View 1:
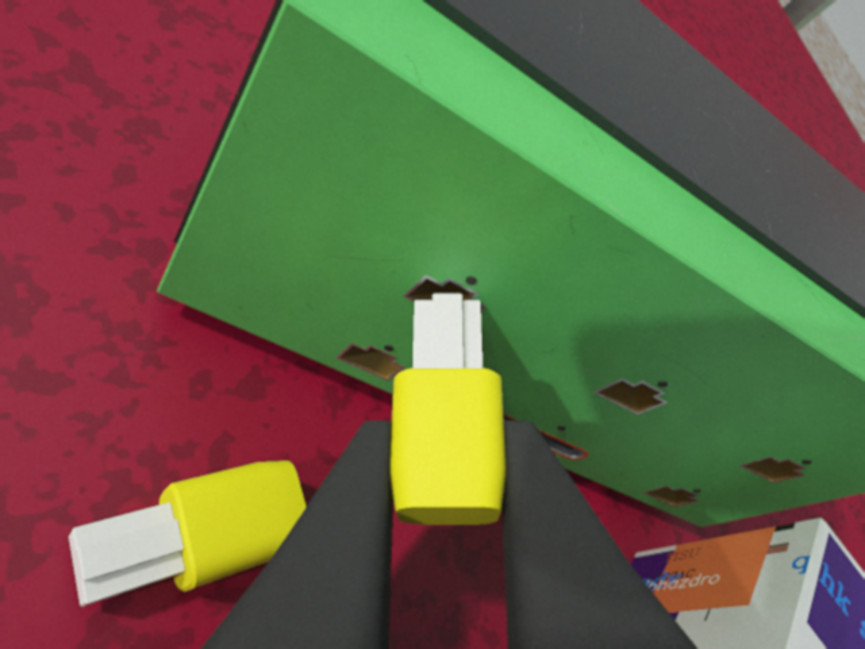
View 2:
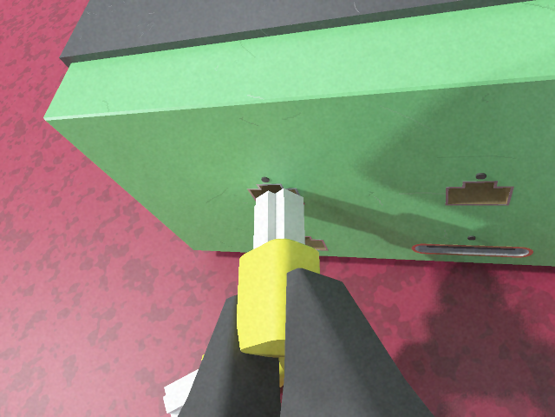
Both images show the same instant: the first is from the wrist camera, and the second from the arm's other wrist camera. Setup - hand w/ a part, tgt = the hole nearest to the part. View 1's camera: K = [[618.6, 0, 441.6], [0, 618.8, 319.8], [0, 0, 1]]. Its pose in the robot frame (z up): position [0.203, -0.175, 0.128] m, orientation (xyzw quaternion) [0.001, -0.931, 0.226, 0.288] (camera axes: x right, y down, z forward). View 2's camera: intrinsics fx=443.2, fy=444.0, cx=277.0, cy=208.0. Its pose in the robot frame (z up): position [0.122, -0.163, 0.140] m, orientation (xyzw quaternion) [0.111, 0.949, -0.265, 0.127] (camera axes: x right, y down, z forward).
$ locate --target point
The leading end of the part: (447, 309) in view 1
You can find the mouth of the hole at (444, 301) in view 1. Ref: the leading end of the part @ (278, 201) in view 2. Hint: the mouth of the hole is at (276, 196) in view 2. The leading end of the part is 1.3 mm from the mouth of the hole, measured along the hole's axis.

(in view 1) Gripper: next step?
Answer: Tilt the part's back end 9° left and 5° towards the camera, pivoting on its tip. Turn it 32° clockwise, as seen from its back end. Move the part 0.7 mm left. Then guide it straight in.
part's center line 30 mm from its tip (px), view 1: (447, 470)
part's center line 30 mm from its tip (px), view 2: (278, 316)
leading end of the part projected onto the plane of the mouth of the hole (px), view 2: (279, 196)
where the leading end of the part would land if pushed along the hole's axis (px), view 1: (448, 303)

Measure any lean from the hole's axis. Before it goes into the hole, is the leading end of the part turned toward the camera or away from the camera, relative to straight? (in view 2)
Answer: away

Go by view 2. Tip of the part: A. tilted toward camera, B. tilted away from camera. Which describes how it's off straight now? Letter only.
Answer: B
